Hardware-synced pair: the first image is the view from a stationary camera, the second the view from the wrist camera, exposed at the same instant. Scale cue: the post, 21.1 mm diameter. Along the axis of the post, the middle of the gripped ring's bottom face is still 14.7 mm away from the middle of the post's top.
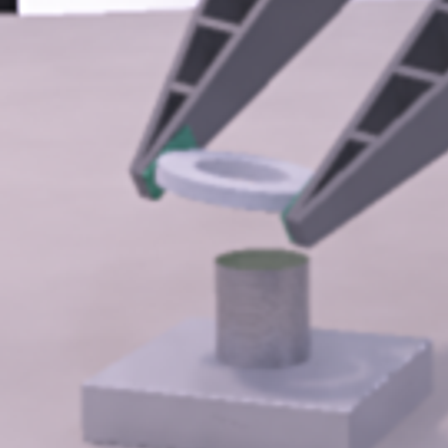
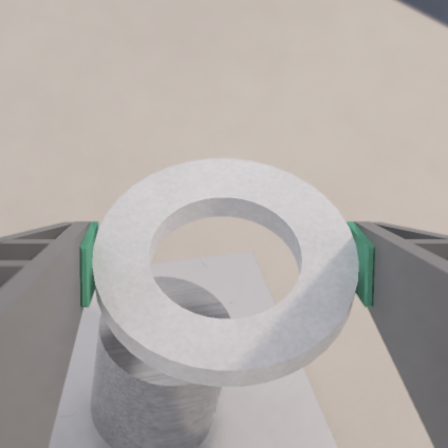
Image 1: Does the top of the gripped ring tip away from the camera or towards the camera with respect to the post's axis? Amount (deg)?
Towards, 1 degree
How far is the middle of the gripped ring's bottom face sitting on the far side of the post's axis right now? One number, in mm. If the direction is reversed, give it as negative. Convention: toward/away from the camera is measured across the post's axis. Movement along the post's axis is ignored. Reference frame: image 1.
+5
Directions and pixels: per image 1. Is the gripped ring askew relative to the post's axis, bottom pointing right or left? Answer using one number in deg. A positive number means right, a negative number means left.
-8
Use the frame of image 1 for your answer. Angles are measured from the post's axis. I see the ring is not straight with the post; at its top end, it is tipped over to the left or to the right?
It is tipped to the right.
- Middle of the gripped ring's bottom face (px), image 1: [239, 190]
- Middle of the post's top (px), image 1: [262, 259]
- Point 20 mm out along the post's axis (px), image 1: [260, 170]
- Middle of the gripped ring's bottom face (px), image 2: [224, 273]
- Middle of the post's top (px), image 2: [167, 328]
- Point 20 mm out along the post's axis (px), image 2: [183, 242]
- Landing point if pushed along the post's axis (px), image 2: [209, 335]
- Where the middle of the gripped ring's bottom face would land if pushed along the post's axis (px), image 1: [240, 254]
